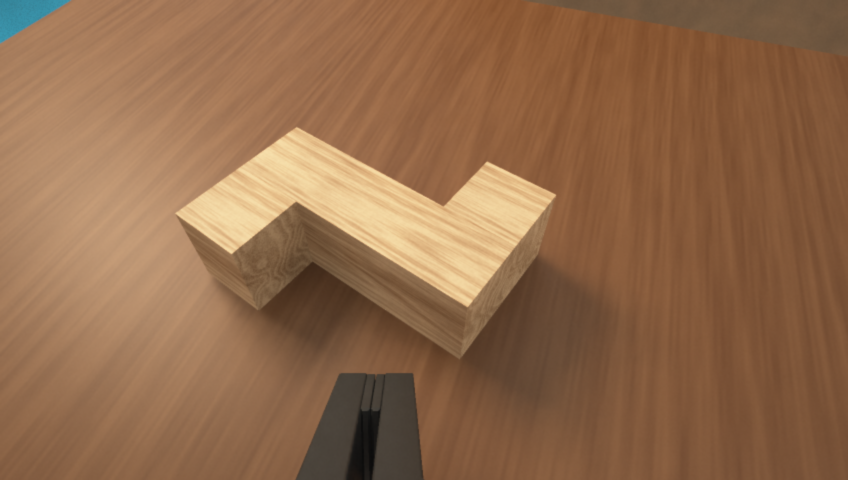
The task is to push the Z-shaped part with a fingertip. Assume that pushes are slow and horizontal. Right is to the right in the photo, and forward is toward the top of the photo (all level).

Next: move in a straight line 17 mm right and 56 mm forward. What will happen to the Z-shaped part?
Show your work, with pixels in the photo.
The push goes from [376, 408] to [439, 235].
In the photo, it goes mostly up.
The center of mass is at [373, 236]. Projected to the push's height, it's at [371, 222].
The push's line passes right of the center of mass.
Pushing up, right of the center of mass, turns it counterclockwise.
Answer: It slides, and turns counterclockwise by about 30° (seen from above).
